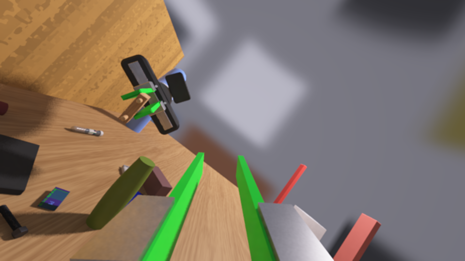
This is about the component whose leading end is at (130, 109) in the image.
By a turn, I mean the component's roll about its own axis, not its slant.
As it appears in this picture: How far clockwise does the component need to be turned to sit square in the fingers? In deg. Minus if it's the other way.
26.2
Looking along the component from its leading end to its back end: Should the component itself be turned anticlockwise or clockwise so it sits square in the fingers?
Clockwise
